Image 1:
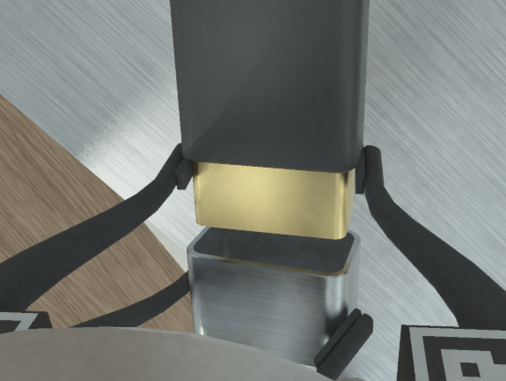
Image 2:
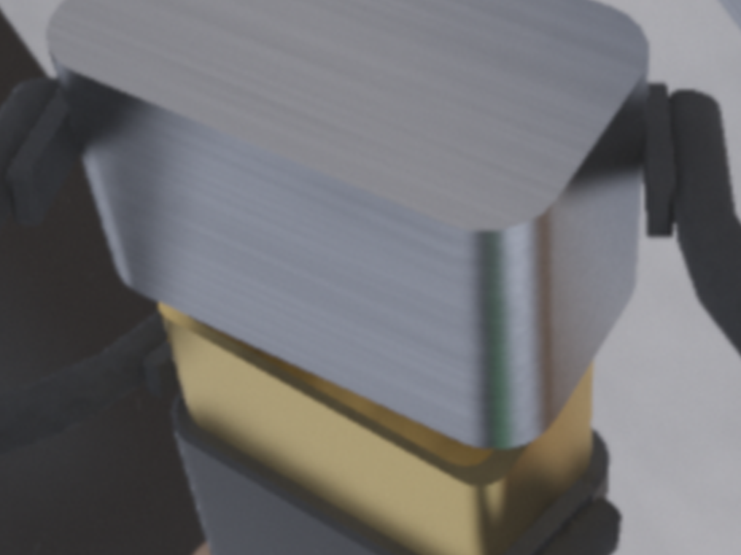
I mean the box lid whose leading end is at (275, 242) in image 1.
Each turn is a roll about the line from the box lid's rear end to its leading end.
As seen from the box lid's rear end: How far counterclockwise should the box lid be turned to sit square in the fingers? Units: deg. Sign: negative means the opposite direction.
26
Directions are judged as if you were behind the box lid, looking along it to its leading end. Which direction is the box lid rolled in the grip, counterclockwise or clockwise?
Clockwise
